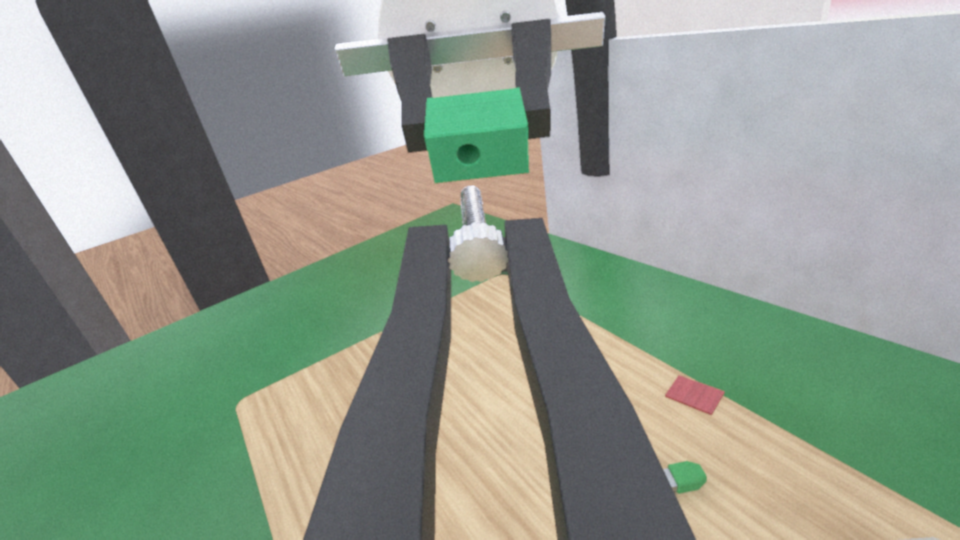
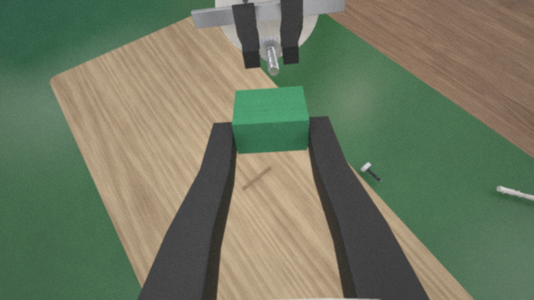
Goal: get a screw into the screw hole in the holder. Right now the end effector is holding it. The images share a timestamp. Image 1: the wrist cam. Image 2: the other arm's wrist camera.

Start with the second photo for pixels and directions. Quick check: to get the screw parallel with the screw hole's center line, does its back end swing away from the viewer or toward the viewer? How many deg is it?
2.4° away
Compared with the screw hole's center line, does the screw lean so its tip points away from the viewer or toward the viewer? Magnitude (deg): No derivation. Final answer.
2.4° away
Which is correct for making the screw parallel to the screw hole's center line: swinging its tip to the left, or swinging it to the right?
Left
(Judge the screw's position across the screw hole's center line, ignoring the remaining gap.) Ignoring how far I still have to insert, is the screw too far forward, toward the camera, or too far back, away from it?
It's too far forward.
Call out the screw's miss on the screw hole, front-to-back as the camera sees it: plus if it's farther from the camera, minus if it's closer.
-2.5 mm
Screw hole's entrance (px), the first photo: [468, 154]
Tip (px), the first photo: [470, 194]
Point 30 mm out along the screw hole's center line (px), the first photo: [471, 214]
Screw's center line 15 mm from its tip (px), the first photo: [474, 227]
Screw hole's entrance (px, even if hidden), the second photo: [276, 100]
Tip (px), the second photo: [273, 71]
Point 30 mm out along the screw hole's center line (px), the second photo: [274, 69]
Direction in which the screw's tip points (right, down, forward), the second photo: [0.08, 0.75, -0.65]
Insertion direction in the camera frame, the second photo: [0.03, 0.73, -0.68]
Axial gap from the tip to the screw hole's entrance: 24.1 mm
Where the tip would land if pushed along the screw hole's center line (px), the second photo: [275, 96]
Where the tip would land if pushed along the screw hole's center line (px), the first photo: [468, 147]
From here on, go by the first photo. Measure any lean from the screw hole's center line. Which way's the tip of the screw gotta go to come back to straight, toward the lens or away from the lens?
Toward
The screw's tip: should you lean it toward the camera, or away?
toward
